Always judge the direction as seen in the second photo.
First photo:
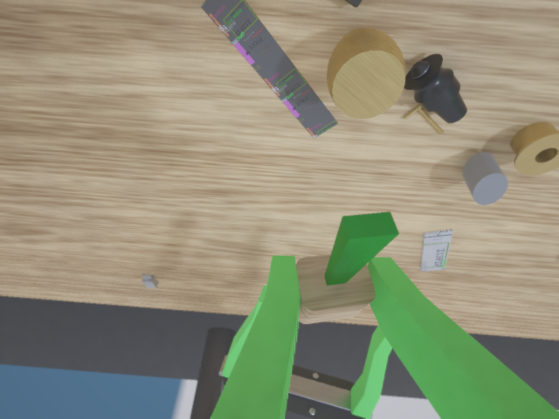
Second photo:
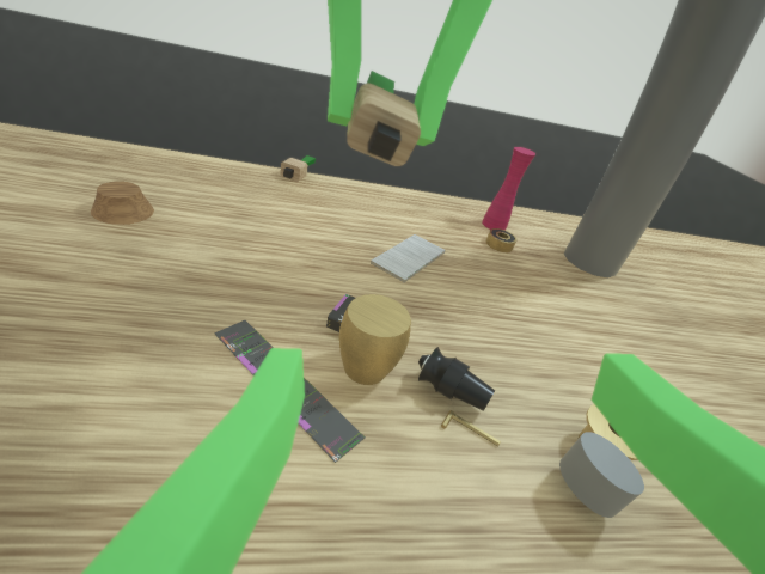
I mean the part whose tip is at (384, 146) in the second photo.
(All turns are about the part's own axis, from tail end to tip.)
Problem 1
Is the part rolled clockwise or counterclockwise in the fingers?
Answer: Clockwise
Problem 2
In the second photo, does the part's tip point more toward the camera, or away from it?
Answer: Toward
